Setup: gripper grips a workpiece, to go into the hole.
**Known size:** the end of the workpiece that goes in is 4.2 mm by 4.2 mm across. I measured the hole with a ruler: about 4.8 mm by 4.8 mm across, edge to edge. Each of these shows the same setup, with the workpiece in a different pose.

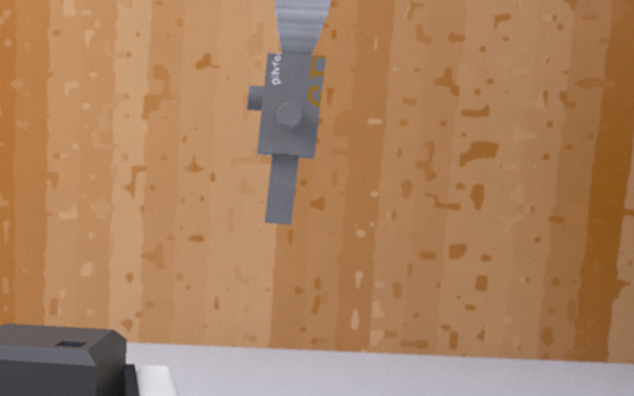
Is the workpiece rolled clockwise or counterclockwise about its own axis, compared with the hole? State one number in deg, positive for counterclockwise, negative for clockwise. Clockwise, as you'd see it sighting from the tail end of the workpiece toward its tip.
2
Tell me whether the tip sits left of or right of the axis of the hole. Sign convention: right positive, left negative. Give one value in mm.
34.1

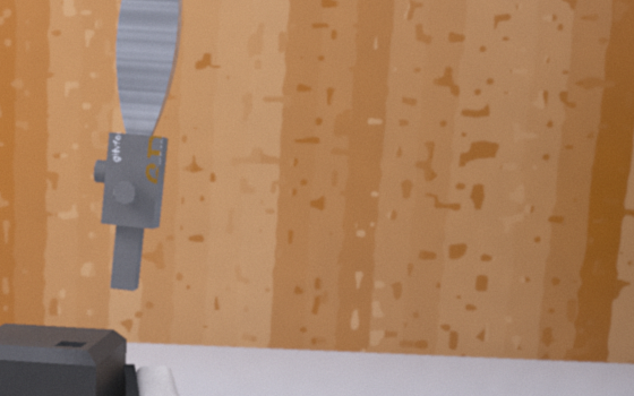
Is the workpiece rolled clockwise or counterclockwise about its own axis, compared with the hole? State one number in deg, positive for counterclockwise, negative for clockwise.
0
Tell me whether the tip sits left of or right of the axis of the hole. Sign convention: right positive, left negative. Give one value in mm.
9.1

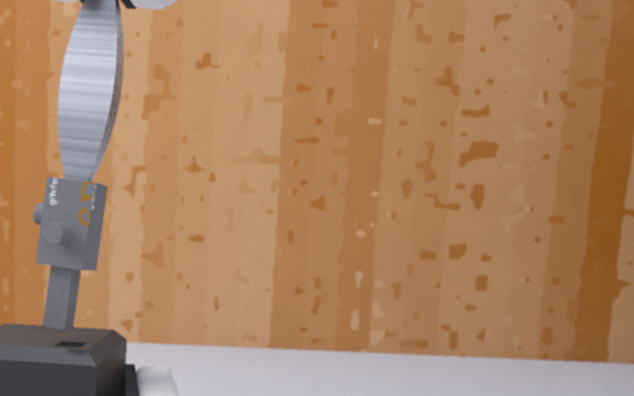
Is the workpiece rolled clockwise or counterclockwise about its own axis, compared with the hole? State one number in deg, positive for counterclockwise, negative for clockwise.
-7
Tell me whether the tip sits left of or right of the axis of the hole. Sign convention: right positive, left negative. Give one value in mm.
-2.4

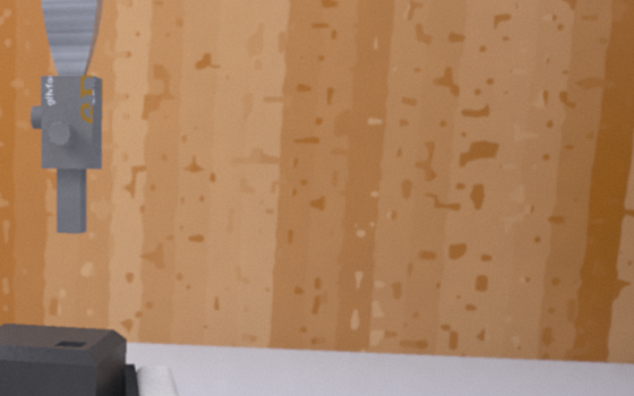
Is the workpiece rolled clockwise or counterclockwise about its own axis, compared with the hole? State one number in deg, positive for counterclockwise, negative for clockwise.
0
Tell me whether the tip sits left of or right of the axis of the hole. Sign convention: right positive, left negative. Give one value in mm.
-0.1

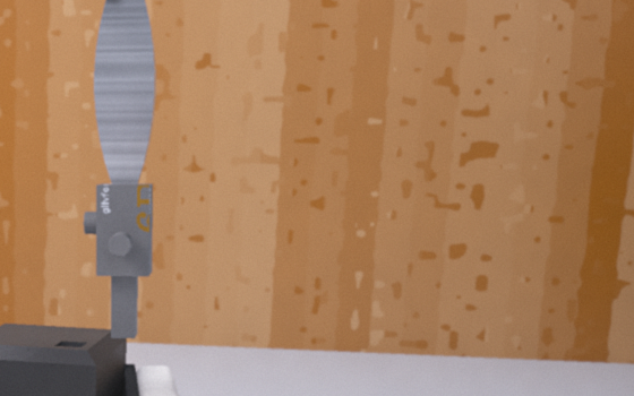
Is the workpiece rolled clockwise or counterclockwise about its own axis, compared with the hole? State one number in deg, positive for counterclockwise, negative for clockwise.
5
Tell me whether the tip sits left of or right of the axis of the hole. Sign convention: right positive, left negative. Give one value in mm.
9.3

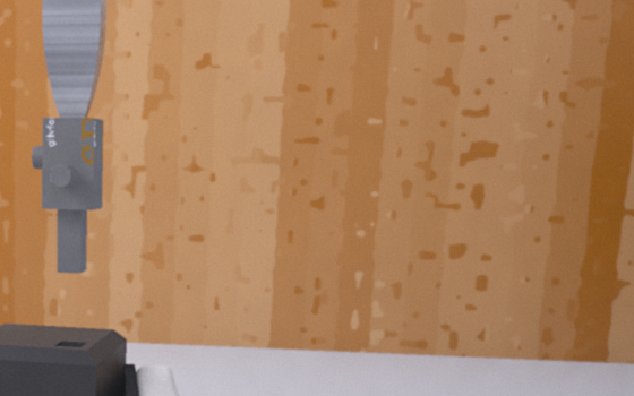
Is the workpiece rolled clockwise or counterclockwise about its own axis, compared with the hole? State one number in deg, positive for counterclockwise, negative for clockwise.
0
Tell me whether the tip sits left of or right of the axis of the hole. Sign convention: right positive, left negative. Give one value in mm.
0.0

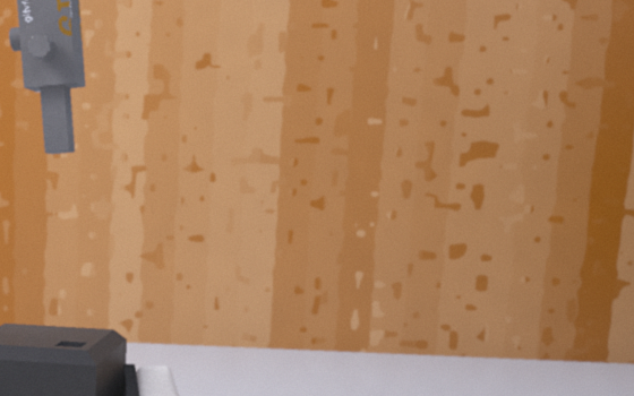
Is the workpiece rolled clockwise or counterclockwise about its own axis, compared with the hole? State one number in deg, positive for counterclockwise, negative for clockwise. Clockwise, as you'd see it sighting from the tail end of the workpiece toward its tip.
0
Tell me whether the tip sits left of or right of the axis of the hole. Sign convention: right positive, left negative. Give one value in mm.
-2.2

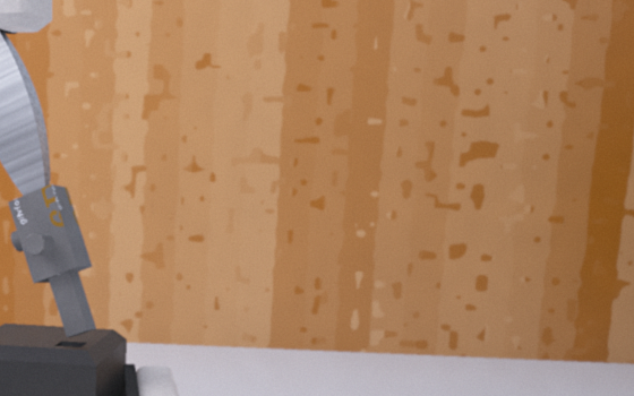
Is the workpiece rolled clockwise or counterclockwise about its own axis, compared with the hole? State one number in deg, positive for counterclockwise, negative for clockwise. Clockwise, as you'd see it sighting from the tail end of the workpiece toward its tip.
-8
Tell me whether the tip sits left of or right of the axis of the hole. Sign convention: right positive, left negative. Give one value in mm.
1.9
